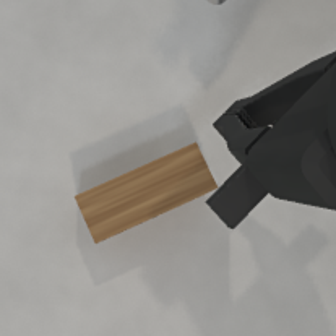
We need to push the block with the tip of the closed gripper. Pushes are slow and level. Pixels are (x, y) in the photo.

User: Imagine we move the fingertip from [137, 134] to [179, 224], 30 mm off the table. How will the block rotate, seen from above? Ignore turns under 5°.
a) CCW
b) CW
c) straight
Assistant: b

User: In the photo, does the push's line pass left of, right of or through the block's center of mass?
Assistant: Right of it

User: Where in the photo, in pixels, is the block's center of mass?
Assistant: [143, 195]
